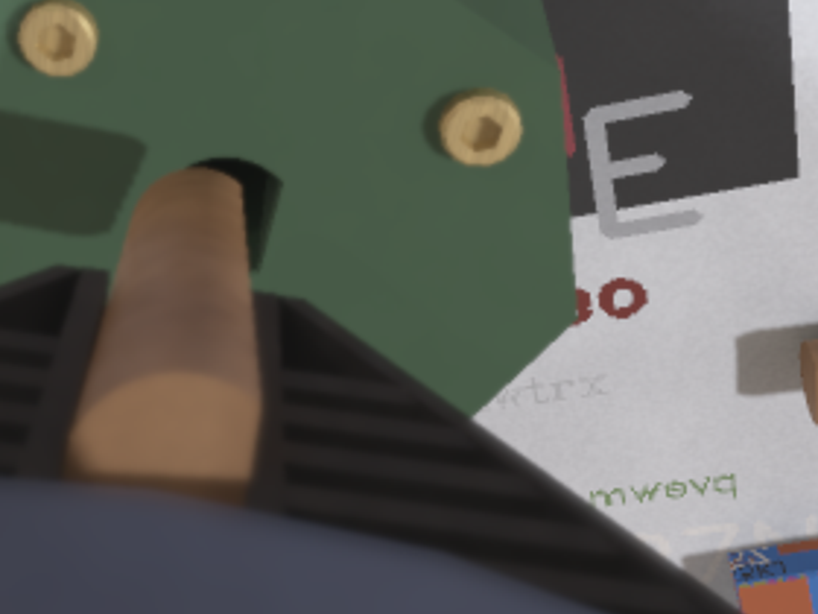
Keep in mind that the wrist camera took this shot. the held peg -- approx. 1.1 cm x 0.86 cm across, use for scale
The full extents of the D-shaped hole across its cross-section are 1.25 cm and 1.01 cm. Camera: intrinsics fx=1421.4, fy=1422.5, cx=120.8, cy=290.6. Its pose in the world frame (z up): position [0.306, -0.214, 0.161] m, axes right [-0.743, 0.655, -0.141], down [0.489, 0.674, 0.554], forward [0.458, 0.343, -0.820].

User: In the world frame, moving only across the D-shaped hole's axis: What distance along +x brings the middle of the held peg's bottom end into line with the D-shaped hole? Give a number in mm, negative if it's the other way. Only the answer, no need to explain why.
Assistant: +2
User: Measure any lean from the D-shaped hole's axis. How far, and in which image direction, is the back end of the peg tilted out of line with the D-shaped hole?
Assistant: 2° to the right
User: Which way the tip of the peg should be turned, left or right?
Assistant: It should be turned to the right.
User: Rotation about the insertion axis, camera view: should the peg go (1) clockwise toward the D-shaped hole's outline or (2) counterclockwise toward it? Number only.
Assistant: 1
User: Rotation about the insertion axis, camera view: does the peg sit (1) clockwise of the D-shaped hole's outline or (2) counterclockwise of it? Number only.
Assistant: 2
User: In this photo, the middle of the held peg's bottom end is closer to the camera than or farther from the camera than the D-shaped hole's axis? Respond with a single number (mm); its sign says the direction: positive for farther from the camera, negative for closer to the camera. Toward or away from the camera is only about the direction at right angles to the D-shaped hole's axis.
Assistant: -5
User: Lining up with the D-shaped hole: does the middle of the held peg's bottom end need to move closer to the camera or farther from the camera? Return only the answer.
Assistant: farther
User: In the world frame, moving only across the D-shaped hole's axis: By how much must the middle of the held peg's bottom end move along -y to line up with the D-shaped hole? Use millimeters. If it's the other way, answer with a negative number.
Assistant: -5
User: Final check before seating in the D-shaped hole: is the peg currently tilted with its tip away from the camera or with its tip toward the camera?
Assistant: It is tilted with its tip 20° away from the camera.
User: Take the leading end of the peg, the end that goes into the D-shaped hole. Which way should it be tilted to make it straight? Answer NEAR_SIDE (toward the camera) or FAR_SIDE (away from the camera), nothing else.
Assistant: NEAR_SIDE
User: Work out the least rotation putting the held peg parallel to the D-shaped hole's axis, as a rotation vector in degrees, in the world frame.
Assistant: [-12, 16, 0]
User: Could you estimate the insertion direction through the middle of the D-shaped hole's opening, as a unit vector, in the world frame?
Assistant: [0.00, 0.00, -1.00]
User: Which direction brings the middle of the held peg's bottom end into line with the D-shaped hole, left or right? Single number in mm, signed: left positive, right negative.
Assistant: -2
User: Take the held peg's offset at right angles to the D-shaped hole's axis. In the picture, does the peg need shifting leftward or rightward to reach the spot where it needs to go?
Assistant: It needs shifting rightward.
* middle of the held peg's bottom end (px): x=195, y=232
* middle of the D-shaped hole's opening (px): x=225, y=219
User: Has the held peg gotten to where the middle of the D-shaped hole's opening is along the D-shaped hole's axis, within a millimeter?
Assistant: no
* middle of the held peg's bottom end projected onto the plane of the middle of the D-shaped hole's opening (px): x=207, y=169
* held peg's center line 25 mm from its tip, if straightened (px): x=160, y=421
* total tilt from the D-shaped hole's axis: 20°
